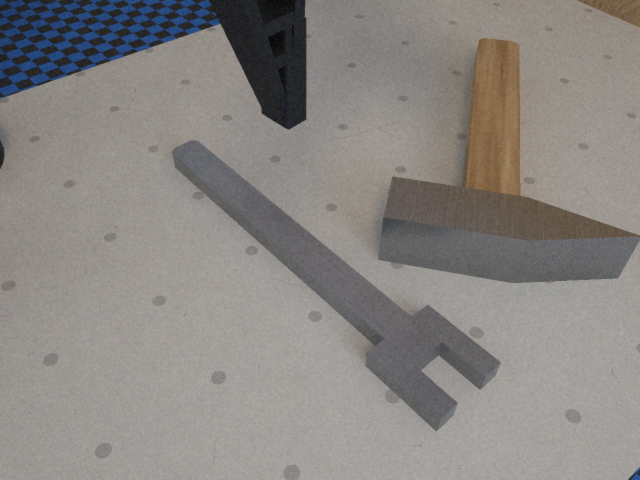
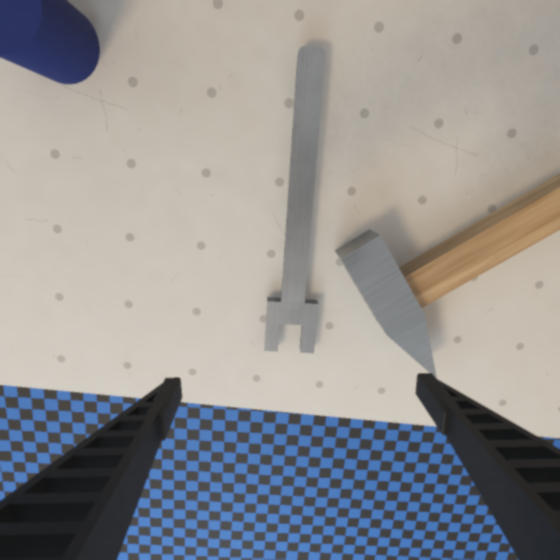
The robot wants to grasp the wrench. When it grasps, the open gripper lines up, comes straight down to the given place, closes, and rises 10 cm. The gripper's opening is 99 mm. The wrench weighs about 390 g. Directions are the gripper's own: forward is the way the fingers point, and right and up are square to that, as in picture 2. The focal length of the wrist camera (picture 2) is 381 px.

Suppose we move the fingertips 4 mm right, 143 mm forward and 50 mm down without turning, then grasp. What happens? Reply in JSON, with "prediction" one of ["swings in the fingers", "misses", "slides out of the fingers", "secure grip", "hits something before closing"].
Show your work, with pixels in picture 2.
Open fingertips: (231, 348) and (352, 346)
Their height above the table: 7 mm
Way in: clear.
The fingers overlap it by 4 mm from their tips.
Width at the pads: 40 mm
Once gripped, the pads press on it head-on.
Weight: about 390 g
Center of mass: (298, 227), 98 mm horizontally from the middle of where it's gripped
That's more twist than the pads can resist.
Answer: {"prediction": "swings in the fingers"}

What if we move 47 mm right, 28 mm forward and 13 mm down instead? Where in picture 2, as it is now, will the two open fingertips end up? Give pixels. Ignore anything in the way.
(290, 380) and (485, 376)

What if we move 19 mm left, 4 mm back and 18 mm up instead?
(127, 353) and (375, 349)

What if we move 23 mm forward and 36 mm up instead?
(187, 289) and (404, 286)

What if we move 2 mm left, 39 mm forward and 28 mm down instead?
(198, 394) and (381, 391)
